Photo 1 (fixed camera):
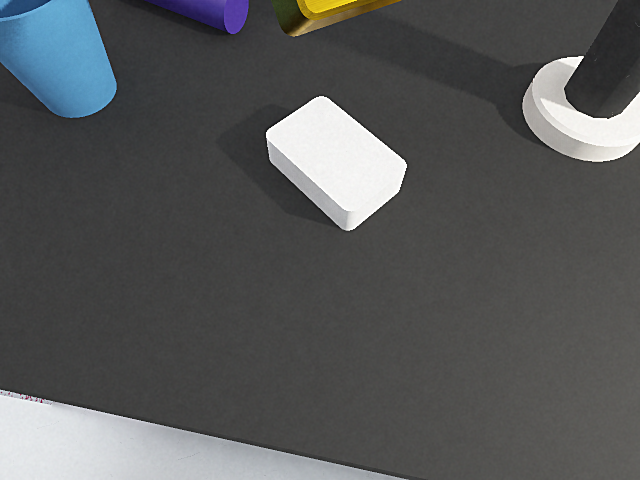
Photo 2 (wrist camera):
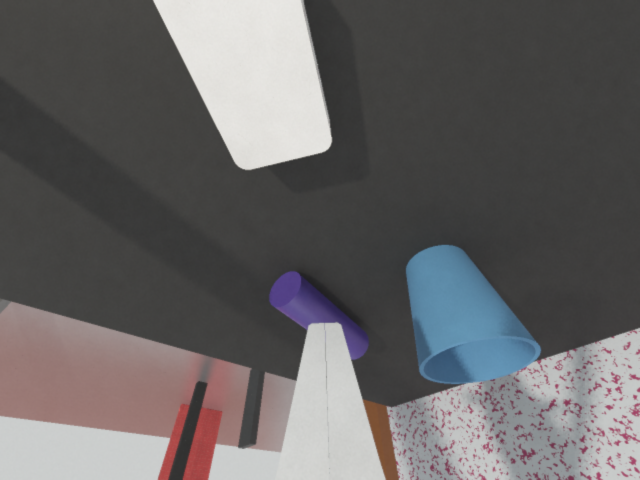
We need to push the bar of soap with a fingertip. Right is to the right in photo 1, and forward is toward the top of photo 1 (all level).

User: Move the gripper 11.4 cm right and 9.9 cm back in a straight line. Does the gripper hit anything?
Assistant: No
